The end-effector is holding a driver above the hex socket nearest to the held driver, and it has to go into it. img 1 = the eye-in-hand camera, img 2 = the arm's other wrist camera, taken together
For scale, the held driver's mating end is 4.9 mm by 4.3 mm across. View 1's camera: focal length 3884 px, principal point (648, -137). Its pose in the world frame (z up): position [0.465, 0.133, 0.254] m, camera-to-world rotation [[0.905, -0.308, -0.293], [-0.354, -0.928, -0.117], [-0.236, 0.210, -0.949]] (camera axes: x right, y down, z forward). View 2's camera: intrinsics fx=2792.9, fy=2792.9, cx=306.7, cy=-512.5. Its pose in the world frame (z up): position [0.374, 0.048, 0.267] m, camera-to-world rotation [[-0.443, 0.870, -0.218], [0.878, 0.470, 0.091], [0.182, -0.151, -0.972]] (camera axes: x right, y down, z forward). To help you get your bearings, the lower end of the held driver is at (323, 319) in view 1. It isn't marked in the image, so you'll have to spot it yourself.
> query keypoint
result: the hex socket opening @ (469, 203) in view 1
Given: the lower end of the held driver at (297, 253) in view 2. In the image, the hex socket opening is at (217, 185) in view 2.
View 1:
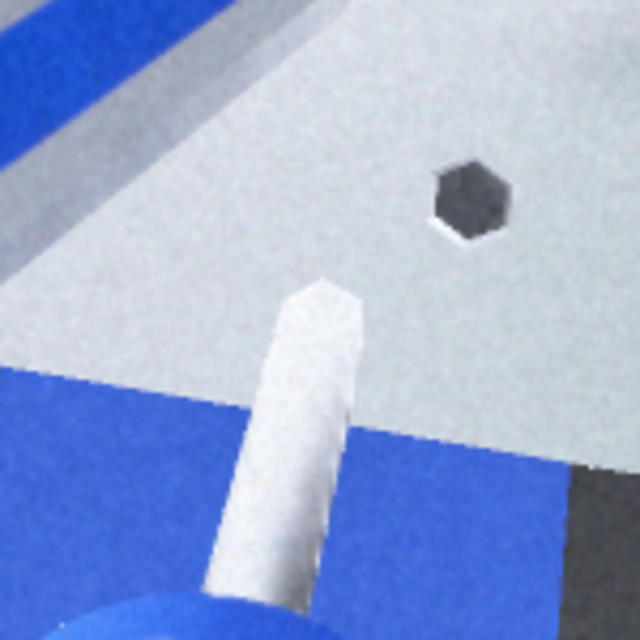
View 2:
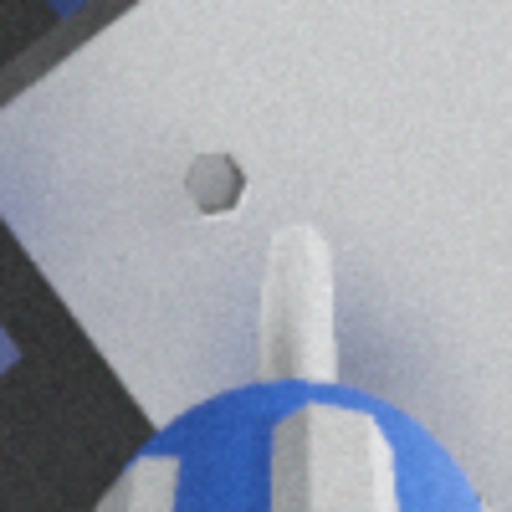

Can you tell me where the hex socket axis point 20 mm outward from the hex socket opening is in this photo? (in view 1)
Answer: (371, 305)

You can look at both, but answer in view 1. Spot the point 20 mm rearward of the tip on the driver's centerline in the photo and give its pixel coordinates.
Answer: (291, 454)

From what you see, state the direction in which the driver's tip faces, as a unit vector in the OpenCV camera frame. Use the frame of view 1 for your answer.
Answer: [0.00, -0.22, 0.98]

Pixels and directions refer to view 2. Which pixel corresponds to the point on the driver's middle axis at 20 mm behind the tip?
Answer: (296, 337)

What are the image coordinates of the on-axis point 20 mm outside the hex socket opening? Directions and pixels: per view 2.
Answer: (256, 210)

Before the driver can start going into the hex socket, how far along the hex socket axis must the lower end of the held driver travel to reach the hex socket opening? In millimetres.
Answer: 29.9 mm

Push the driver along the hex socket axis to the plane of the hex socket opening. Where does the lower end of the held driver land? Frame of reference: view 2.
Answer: (233, 212)

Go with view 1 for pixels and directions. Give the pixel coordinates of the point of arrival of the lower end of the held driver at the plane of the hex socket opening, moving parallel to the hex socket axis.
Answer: (475, 165)

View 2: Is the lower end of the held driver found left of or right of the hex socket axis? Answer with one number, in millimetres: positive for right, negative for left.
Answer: 1.3

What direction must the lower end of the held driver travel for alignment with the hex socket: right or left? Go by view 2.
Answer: Left

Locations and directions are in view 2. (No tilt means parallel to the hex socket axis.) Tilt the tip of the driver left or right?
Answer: Left

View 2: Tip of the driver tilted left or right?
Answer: Right

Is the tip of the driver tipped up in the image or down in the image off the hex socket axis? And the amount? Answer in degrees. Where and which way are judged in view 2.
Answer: 9 degrees up

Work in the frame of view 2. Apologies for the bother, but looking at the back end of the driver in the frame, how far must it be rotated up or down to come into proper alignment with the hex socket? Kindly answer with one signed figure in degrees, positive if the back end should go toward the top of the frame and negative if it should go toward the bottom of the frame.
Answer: +9°
